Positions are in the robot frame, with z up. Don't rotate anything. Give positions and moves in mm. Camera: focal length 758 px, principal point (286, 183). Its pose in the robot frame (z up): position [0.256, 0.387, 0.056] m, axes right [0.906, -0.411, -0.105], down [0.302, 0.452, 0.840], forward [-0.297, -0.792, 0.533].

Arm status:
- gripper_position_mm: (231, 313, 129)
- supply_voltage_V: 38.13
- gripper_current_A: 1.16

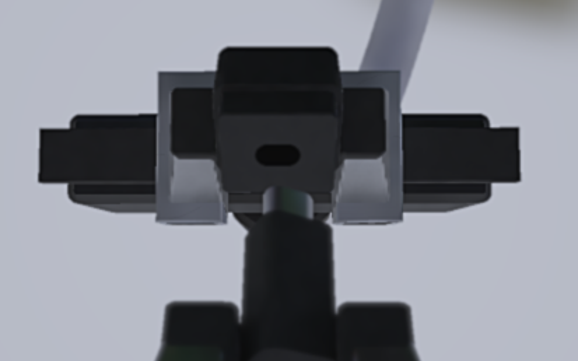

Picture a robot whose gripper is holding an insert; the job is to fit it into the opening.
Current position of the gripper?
(231, 313, 129)

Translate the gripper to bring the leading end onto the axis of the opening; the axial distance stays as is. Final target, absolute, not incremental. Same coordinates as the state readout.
(230, 312, 142)

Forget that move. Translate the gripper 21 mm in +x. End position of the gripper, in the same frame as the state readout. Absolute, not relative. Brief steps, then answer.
Now at (231, 313, 129)
Move by (21, 0, 0)
x: 231 + 21 = 252
y: 313 + 0 = 313
z: 129 + 0 = 129
Answer: (252, 313, 129)
